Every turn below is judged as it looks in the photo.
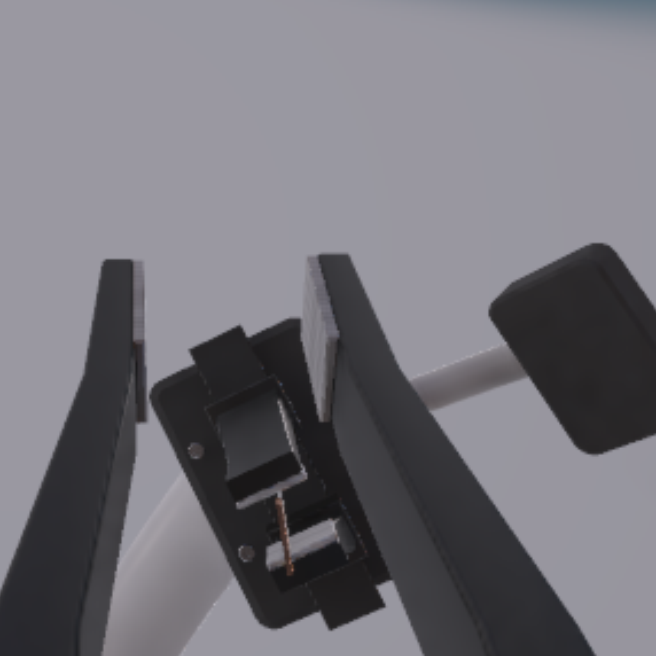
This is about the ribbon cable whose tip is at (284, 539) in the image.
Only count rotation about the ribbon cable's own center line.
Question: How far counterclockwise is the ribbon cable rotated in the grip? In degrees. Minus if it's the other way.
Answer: -18.3

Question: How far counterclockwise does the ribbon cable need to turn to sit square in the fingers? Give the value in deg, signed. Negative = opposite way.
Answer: +18.3
